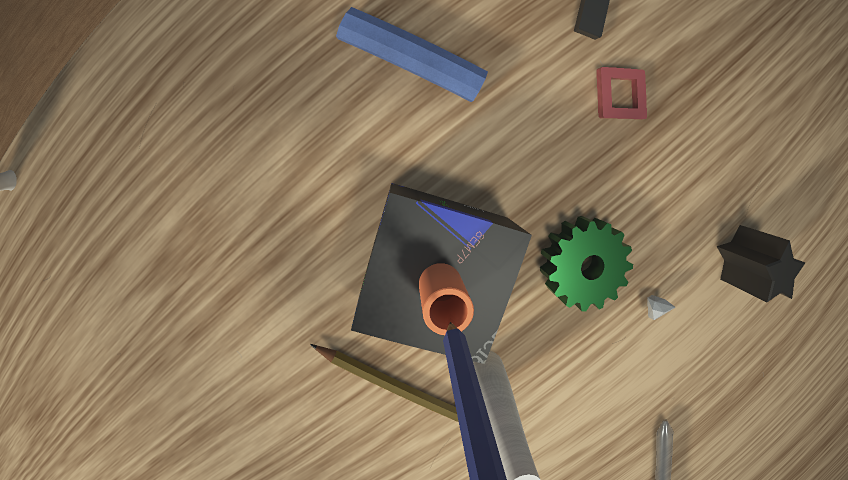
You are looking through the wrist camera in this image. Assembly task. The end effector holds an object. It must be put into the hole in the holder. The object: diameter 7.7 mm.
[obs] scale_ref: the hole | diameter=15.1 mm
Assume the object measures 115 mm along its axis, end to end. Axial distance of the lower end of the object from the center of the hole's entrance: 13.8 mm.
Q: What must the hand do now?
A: Tilt the object's tail end 2.7 degrees nearer to the camera, pivoting on its leading end. Then push it straight in.
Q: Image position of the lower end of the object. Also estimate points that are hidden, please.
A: (450, 323)
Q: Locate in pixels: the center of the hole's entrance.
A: (448, 312)
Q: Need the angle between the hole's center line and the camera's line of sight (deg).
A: 22.0 degrees
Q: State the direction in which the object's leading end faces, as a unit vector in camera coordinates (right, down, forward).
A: [-0.05, -0.26, 0.96]
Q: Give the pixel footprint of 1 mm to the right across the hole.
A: 2.5
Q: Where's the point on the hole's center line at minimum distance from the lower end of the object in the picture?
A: (452, 325)
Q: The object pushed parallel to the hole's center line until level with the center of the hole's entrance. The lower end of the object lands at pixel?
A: (446, 309)
